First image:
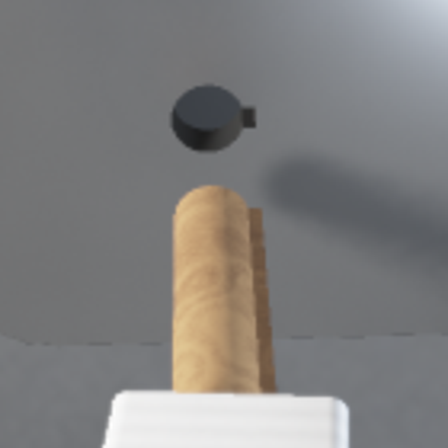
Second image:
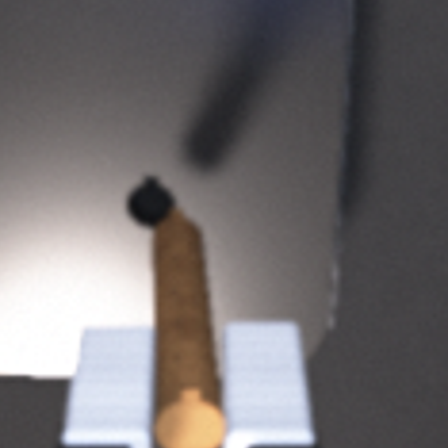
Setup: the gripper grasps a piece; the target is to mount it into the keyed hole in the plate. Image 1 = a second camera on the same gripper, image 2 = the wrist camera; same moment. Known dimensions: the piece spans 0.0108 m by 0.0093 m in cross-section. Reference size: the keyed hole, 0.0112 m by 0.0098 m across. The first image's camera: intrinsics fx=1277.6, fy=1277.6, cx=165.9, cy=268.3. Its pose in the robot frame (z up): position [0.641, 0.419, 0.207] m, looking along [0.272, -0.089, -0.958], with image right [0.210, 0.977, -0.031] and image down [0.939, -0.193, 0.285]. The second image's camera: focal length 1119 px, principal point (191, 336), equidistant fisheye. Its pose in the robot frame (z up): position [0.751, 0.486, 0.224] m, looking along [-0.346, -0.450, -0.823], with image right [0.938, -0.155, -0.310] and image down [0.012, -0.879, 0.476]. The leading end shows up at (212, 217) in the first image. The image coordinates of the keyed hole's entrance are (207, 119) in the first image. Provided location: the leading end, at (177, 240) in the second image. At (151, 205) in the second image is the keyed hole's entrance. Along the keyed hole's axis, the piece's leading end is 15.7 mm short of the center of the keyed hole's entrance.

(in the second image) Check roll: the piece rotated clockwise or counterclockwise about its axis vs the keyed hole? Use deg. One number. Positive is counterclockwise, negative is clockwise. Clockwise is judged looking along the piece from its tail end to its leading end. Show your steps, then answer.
Across its leading end, its midline runs from (151, 240) to (203, 240)
Matched to the keyed hole, that would run from (151, 240) to (203, 240)
So it's rolled about 0°
Final answer: 0
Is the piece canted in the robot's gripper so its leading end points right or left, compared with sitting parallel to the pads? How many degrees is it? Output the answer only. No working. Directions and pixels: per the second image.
left, 2°
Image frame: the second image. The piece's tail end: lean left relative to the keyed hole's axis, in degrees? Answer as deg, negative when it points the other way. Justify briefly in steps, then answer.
Leading end at (177, 240)
50 mm back along its center line: (187, 392)
If it were straight, that would be at (150, 391)
The difference has a component of 37.0 px right
At about 7.12 px/mm, that's 37.0 / 7.12 = 5.2 mm
Its tail end leans asin(5.2 / 50) = 6° that way, so its leading end points left
Final answer: -6
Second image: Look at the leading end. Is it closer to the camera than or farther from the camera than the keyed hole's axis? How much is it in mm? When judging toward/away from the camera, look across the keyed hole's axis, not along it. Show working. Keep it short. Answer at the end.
The second image: leading end at (177, 240), keyed hole at (151, 205)
The first image: leading end at (212, 217), keyed hole at (207, 119)
Let g be the gap along the axis, d the offset away from the second image's camera, and s the offset to the right in the second image
s ≈ 6.1 mm
In the second image it looks 4.9 mm out along the axis: 0.41 g + 0.91 d - 0.03 s = 4.9
In the first image it looks 12.1 mm out along the axis: 0.41 g - 0.17 d + 0.9 s = 12.1
Solving: g = 15.5 mm, d = -1.4 mm
Final answer: closer, 1.4 mm
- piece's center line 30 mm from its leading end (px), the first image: (216, 377)
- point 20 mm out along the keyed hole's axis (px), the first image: (209, 188)
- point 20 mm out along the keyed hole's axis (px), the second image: (140, 250)
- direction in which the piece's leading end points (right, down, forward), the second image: [-0.04, -0.50, 0.86]
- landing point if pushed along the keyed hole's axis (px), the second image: (183, 205)
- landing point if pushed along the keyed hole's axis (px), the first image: (210, 161)
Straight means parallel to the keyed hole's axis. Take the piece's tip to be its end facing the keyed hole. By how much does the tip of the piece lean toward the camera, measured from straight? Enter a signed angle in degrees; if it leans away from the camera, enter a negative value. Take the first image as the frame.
6°
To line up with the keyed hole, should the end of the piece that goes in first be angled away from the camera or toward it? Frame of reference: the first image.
away
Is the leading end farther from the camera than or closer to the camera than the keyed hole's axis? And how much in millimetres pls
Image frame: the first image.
farther, 6.3 mm
